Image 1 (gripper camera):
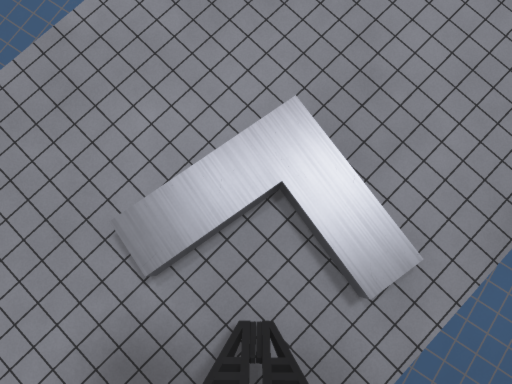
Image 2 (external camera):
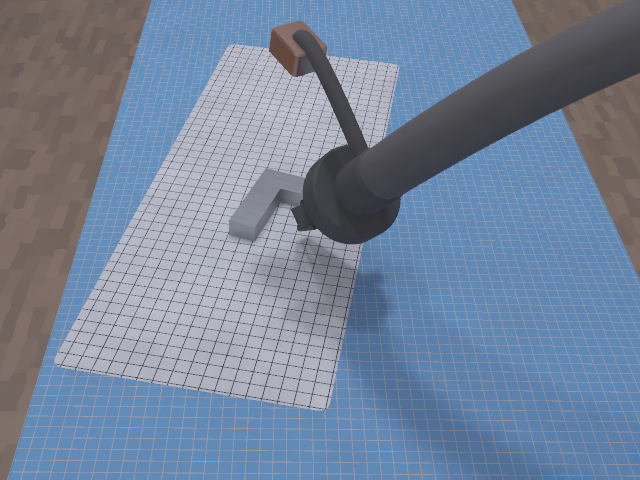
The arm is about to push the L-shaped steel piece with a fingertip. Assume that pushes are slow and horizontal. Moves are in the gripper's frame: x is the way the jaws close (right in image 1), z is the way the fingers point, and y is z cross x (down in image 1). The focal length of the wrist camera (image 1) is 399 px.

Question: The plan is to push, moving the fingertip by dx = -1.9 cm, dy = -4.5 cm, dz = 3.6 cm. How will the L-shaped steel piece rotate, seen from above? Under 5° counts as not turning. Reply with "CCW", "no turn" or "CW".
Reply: CW

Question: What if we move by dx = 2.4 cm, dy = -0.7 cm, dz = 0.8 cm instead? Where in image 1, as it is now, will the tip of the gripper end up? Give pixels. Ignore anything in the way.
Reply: (317, 295)
